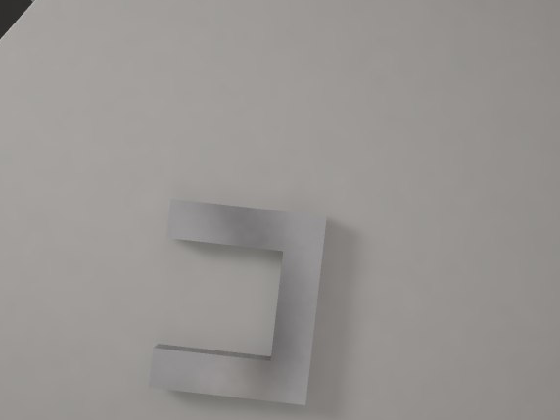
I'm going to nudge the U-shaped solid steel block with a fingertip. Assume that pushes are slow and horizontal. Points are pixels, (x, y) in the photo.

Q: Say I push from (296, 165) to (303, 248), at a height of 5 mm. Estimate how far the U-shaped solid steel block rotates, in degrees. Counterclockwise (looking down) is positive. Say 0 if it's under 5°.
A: -11
